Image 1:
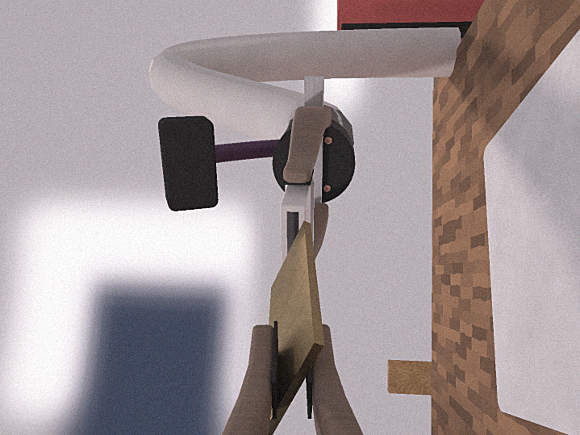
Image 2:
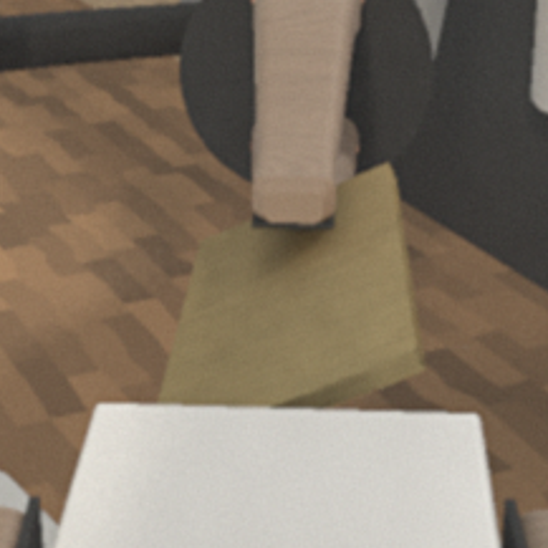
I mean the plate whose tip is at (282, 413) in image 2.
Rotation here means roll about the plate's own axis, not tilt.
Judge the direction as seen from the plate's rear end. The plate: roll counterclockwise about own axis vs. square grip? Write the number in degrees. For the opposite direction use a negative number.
-24
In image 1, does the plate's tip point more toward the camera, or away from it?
away
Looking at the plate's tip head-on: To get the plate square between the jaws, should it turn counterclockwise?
no
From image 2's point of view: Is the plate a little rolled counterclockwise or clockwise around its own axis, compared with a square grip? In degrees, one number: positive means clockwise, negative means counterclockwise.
-24
